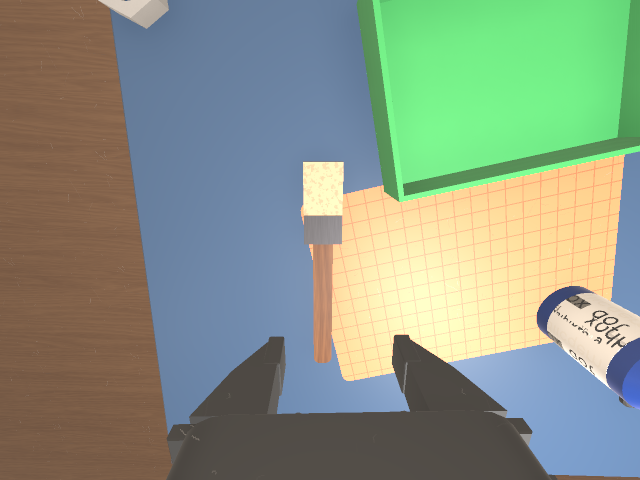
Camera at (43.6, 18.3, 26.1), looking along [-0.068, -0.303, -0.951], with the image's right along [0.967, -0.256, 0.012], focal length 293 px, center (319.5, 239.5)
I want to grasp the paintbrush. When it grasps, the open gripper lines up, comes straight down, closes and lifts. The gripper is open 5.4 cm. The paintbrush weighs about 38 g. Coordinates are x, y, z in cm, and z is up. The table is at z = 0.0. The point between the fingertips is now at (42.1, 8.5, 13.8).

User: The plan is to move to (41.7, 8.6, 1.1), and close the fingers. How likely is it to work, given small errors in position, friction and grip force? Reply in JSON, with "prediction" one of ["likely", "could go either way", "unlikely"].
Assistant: {"prediction": "could go either way"}

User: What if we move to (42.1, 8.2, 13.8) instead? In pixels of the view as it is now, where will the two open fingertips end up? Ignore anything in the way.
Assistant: (286, 355) and (393, 354)

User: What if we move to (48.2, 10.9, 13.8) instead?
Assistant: (395, 281) and (511, 279)

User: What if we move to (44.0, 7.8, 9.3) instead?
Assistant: (322, 306) and (405, 305)

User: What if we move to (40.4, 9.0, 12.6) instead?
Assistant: (253, 335) and (353, 334)
